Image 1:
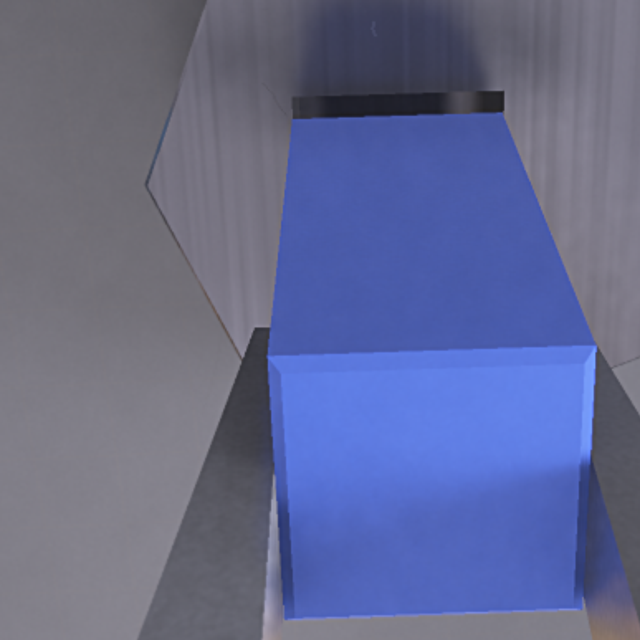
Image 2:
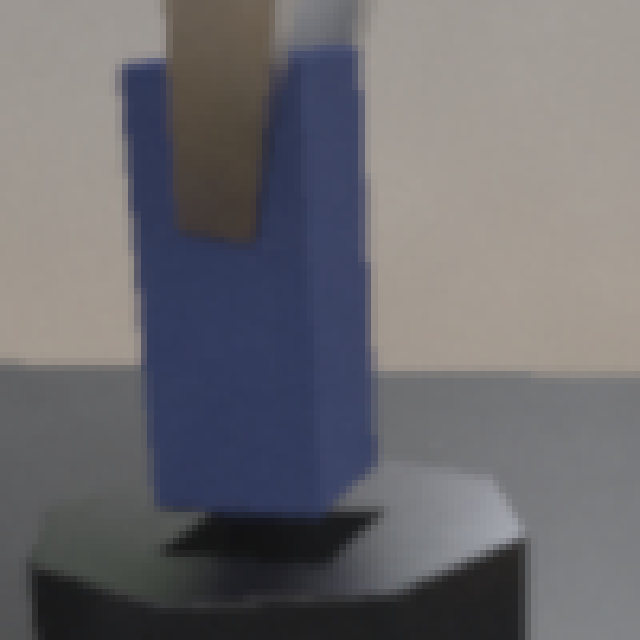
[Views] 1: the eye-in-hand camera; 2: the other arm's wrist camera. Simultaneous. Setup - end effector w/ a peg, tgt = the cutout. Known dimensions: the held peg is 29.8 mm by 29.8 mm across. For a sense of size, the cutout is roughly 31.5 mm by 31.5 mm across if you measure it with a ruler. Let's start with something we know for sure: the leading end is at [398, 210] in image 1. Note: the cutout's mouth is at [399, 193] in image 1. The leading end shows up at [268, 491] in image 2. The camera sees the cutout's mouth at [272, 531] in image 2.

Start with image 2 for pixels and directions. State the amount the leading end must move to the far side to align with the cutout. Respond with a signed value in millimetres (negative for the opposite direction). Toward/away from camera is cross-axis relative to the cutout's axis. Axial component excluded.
0.4
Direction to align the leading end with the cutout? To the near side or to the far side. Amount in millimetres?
Far side, 0.4 mm
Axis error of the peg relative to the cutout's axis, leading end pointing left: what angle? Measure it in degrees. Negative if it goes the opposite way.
0
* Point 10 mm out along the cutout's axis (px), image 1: [402, 217]
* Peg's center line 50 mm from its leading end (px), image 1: [419, 378]
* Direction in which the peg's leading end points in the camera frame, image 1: [-0.02, -0.39, 0.92]
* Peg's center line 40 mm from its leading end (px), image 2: [254, 257]
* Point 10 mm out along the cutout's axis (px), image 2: [269, 476]
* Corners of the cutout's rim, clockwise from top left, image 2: [153, 554], [224, 501], [386, 510], [328, 566]
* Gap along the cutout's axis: 7.4 mm
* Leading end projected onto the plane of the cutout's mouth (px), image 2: [271, 532]
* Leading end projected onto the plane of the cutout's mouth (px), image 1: [396, 192]
